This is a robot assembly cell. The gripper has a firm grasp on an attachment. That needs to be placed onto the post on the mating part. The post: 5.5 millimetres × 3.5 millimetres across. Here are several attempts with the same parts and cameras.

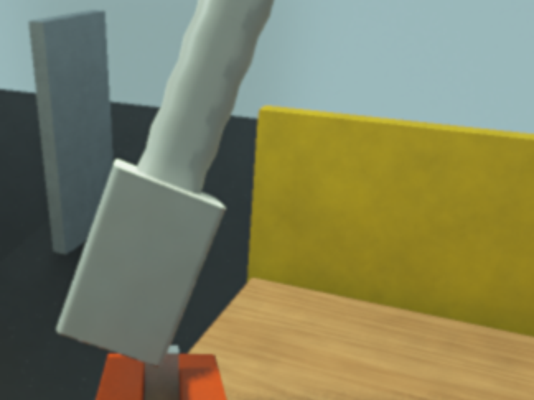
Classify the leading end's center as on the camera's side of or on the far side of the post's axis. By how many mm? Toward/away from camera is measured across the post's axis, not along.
Camera's side, 5 mm
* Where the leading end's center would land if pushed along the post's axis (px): (111, 361)

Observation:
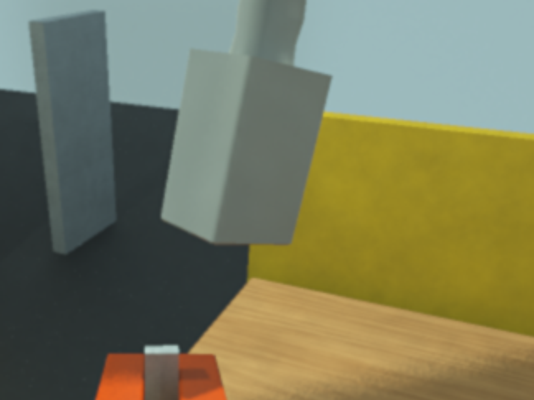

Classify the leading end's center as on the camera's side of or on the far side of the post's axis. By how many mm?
Far side, 1 mm
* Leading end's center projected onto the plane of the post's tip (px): (222, 349)
